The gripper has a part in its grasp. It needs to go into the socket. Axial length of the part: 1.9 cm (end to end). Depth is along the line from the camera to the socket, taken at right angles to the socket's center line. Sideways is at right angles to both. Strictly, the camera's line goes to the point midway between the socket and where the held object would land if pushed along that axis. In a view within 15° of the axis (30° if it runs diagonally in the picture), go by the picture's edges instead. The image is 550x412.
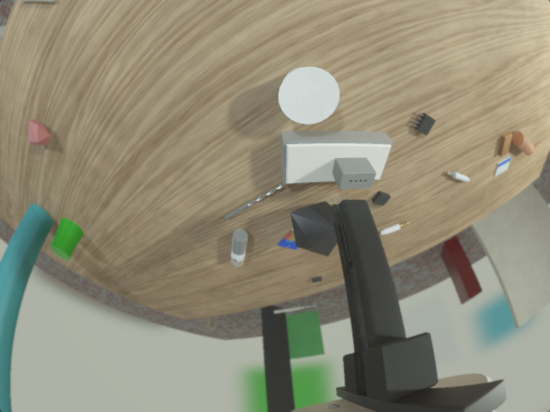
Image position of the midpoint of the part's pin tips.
(341, 197)

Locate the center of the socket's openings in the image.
(358, 181)

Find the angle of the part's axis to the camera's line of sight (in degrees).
49 deg

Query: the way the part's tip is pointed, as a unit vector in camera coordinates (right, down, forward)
[-0.07, -0.73, 0.68]

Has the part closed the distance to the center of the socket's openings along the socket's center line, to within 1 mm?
no

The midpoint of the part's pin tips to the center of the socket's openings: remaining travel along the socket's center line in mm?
11.6 mm

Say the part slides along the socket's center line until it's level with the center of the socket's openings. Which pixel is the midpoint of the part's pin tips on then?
(335, 184)

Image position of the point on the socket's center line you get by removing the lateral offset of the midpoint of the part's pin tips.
(364, 193)

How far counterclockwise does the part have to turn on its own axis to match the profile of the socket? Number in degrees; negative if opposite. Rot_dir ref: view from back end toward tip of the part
0
